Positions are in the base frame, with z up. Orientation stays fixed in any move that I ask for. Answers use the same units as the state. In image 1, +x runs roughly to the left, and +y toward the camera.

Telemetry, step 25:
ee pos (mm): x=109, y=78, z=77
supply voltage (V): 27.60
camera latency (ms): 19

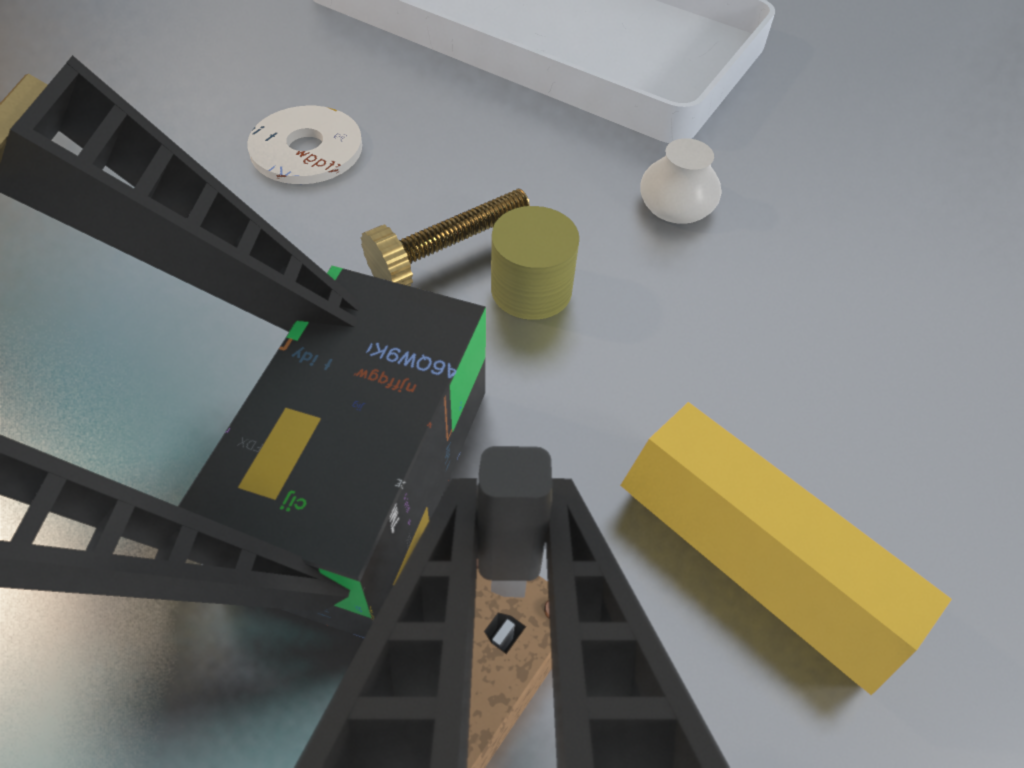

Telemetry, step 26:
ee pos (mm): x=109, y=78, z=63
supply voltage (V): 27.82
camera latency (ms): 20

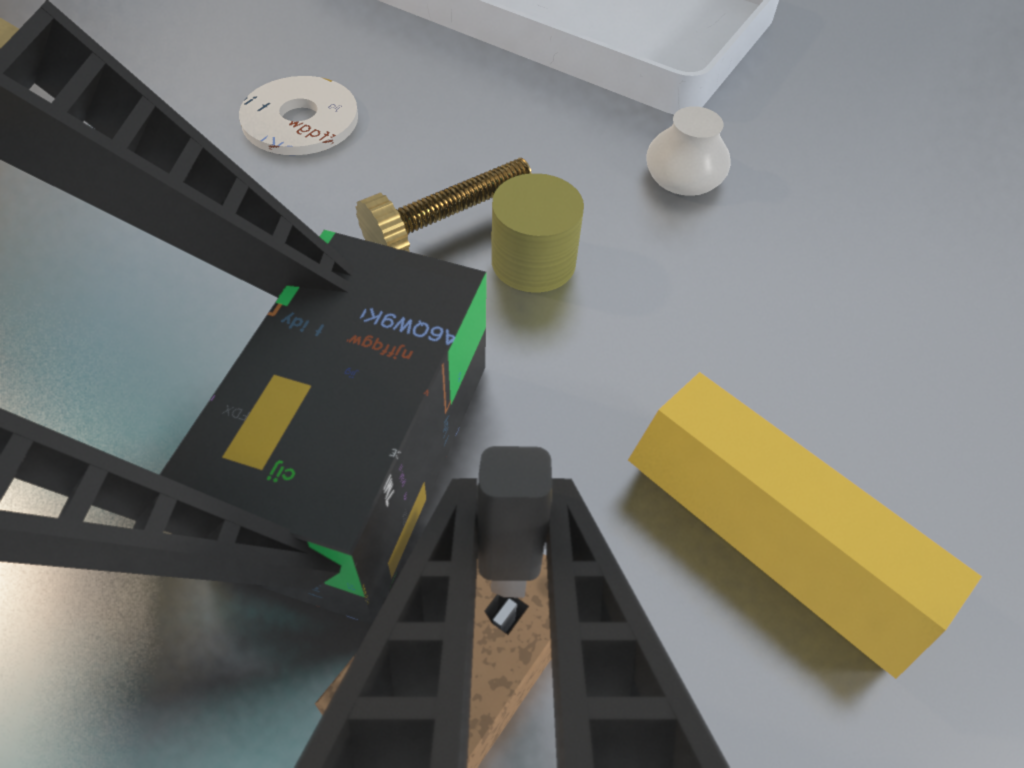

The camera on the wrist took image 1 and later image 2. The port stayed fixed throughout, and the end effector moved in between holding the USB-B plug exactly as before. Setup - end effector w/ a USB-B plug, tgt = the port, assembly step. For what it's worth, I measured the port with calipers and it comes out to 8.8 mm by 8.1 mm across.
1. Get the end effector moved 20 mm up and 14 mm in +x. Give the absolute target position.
x=123, y=78, z=83
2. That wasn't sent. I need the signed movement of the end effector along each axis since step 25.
x=0, y=0, z=-14
